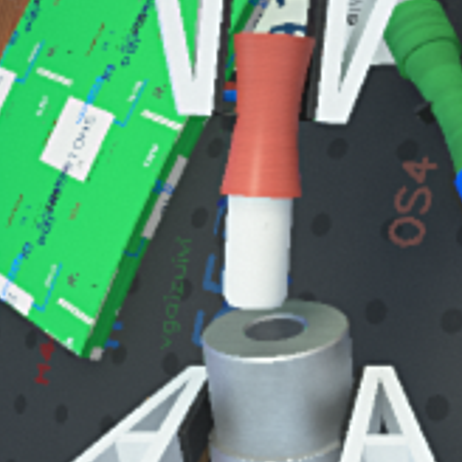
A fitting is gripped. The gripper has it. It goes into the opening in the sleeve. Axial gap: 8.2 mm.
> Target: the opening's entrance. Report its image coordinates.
[274, 327]
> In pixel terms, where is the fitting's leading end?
[254, 303]
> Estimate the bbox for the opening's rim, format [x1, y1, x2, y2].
[245, 315, 304, 339]
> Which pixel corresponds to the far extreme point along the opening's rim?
[273, 315]
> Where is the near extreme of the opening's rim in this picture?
[276, 339]
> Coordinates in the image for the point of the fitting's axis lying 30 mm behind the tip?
[269, 88]
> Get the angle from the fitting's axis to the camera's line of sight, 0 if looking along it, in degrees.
79.0 degrees
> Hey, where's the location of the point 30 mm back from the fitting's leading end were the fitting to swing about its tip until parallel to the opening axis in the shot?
[237, 91]
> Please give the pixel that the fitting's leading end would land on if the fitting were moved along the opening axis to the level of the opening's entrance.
[260, 356]
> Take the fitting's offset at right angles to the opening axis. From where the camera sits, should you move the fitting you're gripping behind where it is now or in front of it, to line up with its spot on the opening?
Behind
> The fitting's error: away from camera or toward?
Toward the camera.
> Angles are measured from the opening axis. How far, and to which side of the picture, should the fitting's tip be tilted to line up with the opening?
8.4° to the right
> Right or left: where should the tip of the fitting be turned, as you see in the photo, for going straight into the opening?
right
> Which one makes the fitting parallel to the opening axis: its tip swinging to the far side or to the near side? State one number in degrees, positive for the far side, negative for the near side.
10.1
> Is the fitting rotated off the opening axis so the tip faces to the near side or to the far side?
near side
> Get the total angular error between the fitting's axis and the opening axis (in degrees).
13.1 degrees
